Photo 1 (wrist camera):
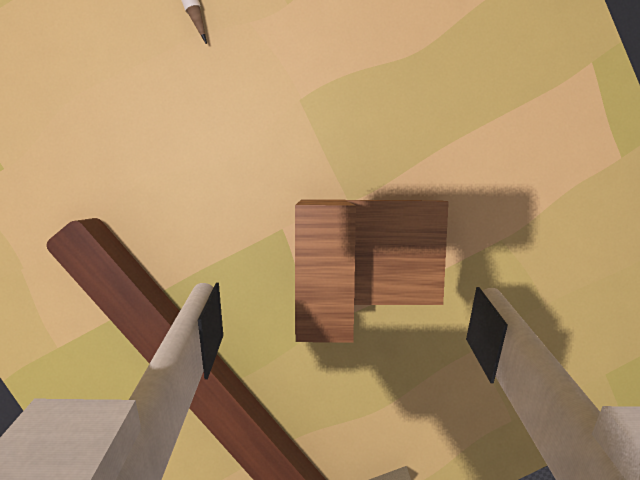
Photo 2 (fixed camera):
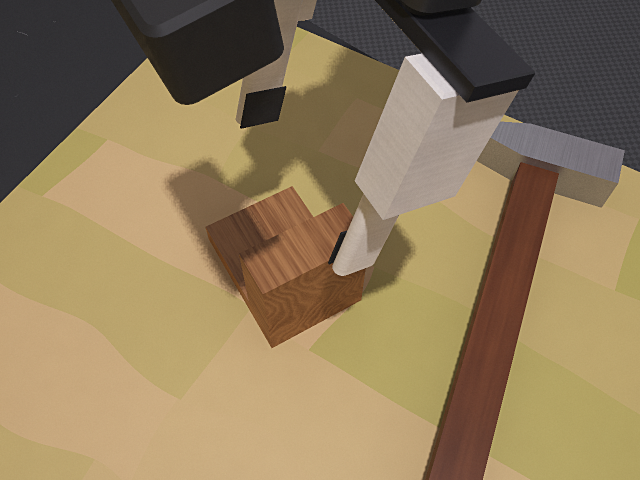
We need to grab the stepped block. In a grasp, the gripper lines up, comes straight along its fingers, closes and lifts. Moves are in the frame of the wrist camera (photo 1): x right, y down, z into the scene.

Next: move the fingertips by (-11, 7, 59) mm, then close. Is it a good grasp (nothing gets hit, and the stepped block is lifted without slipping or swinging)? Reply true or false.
true

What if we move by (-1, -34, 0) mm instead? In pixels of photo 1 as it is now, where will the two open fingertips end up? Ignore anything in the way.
(216, 198) and (466, 203)

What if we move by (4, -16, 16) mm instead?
(243, 255) and (463, 259)

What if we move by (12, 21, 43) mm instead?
(276, 341) and (460, 344)

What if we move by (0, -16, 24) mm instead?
(238, 253) and (445, 257)
